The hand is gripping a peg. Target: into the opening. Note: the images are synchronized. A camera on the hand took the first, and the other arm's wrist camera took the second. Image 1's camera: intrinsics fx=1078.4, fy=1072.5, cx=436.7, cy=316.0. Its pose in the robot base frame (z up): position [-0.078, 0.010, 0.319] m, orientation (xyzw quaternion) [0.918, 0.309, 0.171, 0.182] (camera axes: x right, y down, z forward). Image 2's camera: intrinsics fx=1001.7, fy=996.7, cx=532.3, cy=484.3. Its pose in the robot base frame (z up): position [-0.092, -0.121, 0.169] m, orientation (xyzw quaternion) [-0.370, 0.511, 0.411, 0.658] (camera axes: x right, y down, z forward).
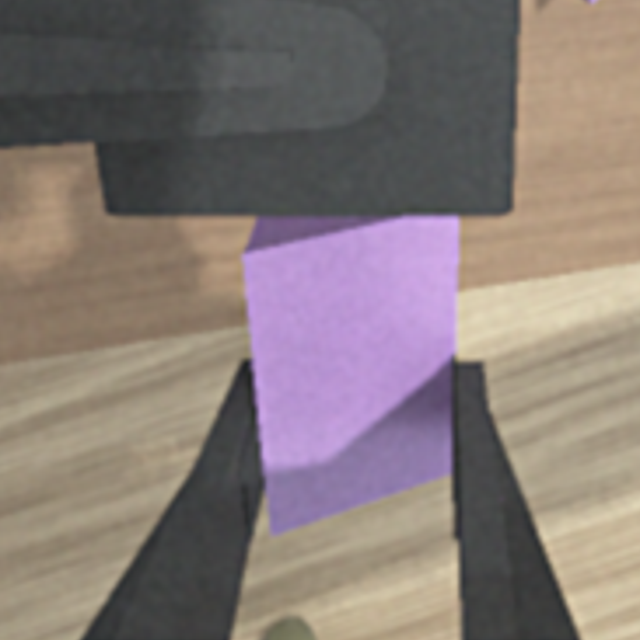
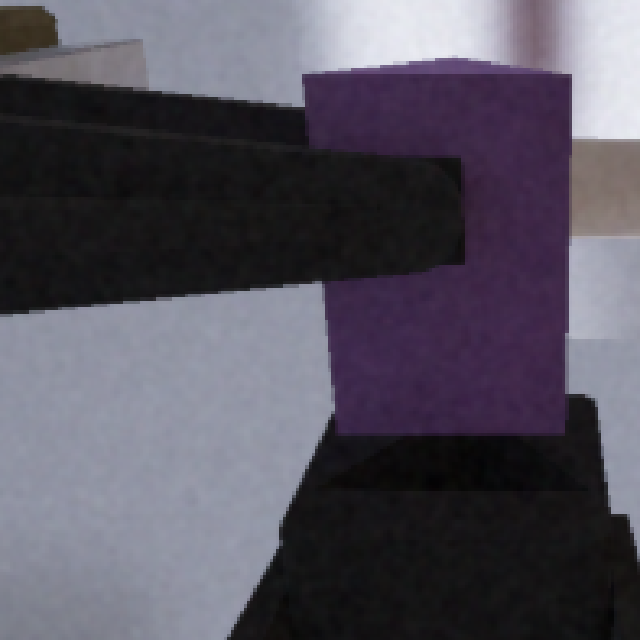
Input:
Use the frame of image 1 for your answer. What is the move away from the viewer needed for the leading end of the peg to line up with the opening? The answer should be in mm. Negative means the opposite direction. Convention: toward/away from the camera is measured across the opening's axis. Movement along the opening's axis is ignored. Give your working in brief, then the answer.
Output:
Image 1: leading end at (326, 205), opening at (324, 154)
Image 2: leading end at (456, 409), opening at (457, 456)
Let g be the gap along the axis, d the offset away from image 1's camera, and s the offset to the right in image 1
s ≈ 0.0 mm
In image 1 it looks 5.9 mm out along the axis: 0.94 g - 0.34 d = 5.9
In image 2 it looks 0.0 mm across the axis (right is positive): 0.98 d + 0.2 s = 0.0
Solving: g = 6.3 mm, d = 0.0 mm
=> 0.0

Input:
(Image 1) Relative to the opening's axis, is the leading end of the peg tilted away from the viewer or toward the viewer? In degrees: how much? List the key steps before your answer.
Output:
Leading end at (326, 205)
30 mm back along its center line: (338, 421)
If it were straight, that would be at (338, 421)
The difference has a component of 0.0 px away from the viewer
At about 4.4 px/mm, that's 0.0 / 4.4 = 0.0 mm
Its rear end leans asin(0.0 / 30) = 0° that way
=> 0°
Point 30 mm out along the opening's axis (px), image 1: (336, 380)
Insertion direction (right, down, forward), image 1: [0.00, -0.88, -0.48]
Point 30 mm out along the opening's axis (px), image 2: (448, 209)
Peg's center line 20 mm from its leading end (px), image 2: (450, 243)
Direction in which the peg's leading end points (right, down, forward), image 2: [0.00, 0.89, 0.46]
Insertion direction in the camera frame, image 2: [0.00, 0.89, 0.46]
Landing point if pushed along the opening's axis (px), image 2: (457, 456)
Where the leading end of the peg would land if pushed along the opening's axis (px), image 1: (324, 154)
